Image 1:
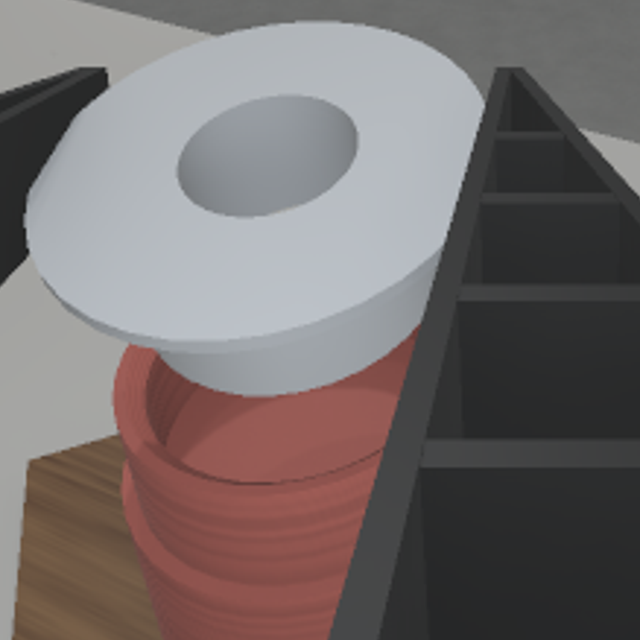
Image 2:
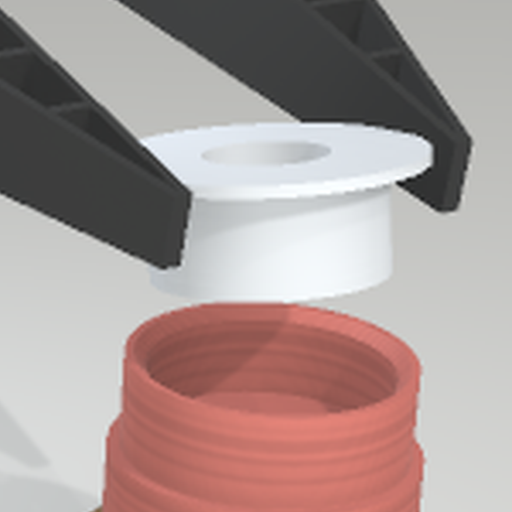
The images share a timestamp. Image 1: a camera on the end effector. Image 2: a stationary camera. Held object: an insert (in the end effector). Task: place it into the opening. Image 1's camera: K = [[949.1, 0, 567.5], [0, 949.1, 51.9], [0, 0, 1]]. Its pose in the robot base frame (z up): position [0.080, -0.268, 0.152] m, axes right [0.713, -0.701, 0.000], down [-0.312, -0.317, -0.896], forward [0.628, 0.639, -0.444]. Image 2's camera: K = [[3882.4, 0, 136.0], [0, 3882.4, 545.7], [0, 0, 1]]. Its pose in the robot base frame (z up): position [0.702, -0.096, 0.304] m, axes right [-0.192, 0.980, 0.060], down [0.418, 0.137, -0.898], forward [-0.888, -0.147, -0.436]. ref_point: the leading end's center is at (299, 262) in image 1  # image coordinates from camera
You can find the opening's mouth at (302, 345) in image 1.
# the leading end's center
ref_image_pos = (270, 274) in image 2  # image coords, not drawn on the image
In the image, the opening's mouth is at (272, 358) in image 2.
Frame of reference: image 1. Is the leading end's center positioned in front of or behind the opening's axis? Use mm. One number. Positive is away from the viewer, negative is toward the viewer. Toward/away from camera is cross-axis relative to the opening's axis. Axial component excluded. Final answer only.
-1

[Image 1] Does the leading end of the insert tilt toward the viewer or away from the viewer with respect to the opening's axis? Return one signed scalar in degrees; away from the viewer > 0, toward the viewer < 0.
+10.4

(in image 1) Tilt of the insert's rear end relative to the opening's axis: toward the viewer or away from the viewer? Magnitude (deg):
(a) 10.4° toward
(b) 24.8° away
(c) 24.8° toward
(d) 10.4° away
a

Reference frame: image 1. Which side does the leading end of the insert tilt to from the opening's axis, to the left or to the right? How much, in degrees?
4.0° right

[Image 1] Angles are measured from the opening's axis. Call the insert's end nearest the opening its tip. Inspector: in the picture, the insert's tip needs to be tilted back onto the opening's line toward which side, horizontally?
Left
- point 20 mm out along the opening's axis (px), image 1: (283, 227)
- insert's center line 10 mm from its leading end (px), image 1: (284, 209)
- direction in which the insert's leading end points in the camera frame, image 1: [0.01, 0.79, 0.61]
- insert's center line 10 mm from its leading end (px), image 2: (268, 213)
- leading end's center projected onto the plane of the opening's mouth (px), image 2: (264, 358)
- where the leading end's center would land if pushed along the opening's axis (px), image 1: (312, 347)

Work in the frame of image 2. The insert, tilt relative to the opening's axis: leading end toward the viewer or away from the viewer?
toward

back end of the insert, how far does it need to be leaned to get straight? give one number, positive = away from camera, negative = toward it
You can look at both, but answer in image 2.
-9.0°

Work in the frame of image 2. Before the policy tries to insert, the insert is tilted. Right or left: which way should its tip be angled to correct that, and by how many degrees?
Left, 6.6 degrees

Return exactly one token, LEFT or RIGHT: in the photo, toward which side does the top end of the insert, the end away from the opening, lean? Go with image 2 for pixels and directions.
LEFT
